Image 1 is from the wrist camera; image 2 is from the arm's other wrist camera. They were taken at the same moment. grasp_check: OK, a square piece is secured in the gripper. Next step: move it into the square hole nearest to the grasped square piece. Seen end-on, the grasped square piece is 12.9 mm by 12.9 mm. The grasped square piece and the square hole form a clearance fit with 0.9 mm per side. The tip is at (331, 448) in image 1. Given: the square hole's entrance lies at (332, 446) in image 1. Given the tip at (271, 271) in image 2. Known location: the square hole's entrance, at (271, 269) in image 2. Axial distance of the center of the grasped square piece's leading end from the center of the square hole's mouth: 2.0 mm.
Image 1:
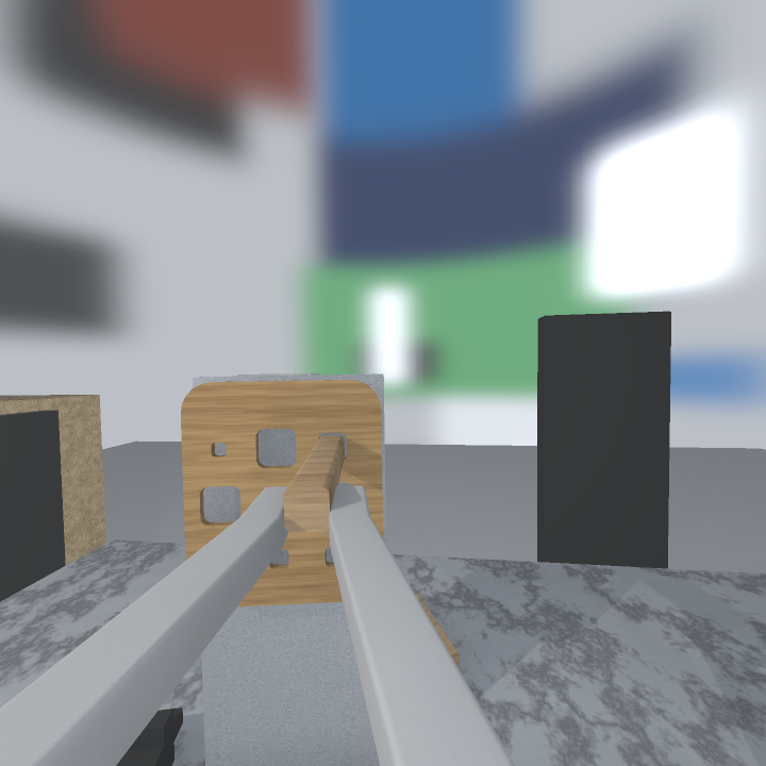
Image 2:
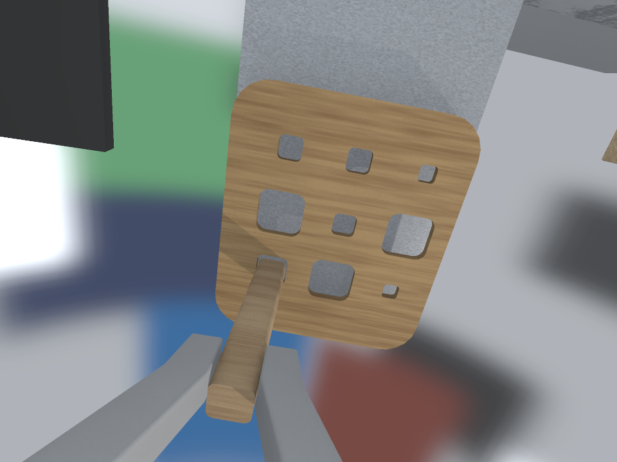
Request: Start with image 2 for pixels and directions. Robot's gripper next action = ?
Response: It's lined up and straight, so guide it straight in.
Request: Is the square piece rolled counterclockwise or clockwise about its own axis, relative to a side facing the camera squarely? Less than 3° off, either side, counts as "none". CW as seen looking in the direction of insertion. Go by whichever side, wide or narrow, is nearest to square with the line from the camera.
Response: Counterclockwise
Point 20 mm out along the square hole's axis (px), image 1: (328, 457)
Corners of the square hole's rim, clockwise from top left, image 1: (318, 433), (346, 432), (347, 460), (319, 461)
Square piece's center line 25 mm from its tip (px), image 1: (326, 461)
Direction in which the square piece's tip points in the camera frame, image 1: [-0.05, -0.03, 1.00]
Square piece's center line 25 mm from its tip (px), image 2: (261, 301)
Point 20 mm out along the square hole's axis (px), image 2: (264, 292)
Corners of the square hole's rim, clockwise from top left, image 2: (257, 253), (288, 259), (283, 285), (254, 280)
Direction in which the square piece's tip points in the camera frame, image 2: [0.05, -0.37, 0.93]
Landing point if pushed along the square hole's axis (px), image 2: (271, 269)
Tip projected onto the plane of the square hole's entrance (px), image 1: (332, 447)
